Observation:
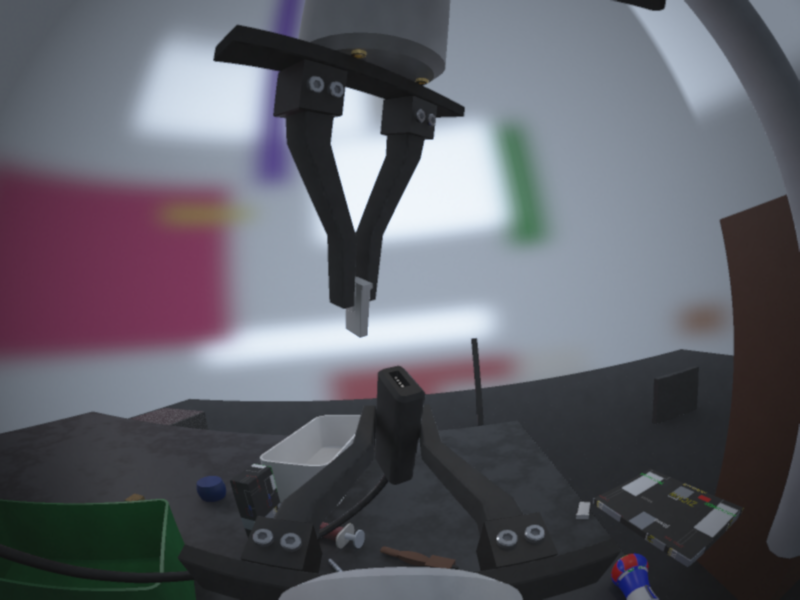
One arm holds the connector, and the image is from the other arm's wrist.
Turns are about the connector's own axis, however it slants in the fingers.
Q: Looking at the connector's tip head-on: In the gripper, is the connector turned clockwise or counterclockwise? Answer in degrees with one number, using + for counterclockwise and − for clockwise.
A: 5.9
